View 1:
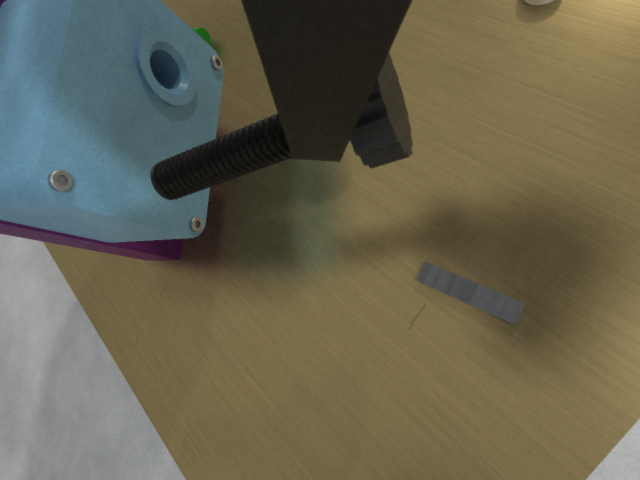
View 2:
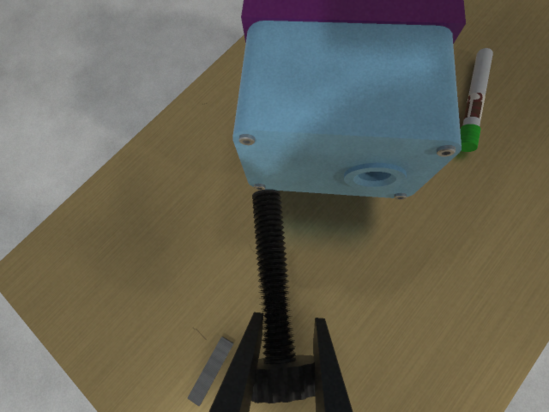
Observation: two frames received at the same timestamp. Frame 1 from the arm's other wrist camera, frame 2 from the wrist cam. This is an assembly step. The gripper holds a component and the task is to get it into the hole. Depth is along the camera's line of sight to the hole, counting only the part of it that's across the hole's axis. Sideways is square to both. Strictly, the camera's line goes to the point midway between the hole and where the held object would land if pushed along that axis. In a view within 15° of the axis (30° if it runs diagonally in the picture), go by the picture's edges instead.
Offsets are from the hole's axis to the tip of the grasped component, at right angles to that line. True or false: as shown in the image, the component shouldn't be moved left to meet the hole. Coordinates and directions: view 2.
True
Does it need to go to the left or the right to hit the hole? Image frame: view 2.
right
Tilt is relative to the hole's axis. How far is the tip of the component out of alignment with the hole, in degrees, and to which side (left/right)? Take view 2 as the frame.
10 degrees, left
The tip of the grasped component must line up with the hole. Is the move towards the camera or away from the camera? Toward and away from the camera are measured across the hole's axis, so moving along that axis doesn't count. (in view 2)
Away
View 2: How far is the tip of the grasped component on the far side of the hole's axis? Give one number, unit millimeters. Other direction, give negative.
-6.7
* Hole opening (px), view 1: (170, 68)
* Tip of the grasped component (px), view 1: (165, 181)
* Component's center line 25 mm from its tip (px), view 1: (230, 156)
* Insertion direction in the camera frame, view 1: [-0.89, 0.04, 0.46]
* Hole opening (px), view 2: (374, 179)
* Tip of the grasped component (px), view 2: (266, 193)
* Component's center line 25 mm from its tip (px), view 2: (271, 255)
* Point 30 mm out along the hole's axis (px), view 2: (374, 251)
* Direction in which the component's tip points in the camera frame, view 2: [-0.09, -0.95, 0.30]
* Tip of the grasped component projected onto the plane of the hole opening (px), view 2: (268, 169)
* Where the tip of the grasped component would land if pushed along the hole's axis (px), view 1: (141, 185)
